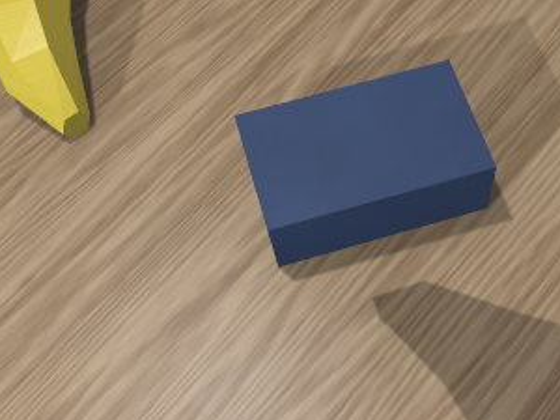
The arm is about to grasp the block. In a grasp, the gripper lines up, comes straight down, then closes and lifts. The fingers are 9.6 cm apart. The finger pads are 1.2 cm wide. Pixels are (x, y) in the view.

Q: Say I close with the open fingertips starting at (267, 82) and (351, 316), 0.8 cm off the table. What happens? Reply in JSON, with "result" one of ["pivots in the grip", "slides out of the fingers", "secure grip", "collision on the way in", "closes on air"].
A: {"result": "secure grip"}
